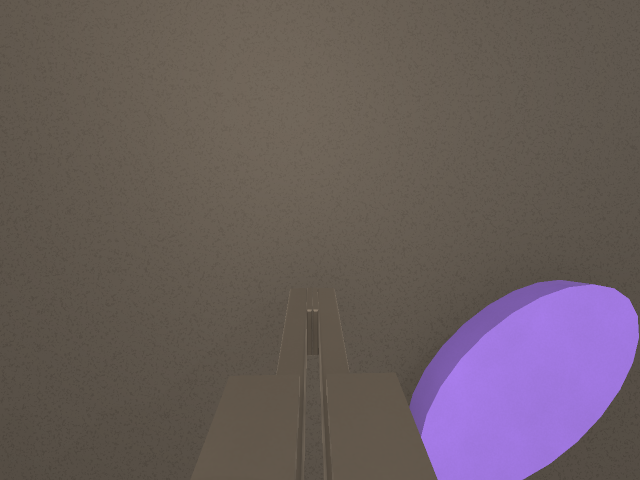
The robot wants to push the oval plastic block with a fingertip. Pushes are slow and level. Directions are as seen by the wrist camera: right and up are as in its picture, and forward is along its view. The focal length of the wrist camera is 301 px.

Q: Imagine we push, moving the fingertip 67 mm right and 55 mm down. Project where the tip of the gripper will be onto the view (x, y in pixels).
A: [451, 421]

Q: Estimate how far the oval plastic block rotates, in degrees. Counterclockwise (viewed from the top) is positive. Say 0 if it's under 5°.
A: 21

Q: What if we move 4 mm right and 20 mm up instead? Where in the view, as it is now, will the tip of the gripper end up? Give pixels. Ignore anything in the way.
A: [321, 266]

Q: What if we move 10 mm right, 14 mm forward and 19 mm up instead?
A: [332, 265]

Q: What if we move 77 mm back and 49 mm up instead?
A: [304, 166]

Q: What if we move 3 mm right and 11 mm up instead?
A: [319, 284]

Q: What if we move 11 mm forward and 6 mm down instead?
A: [313, 315]
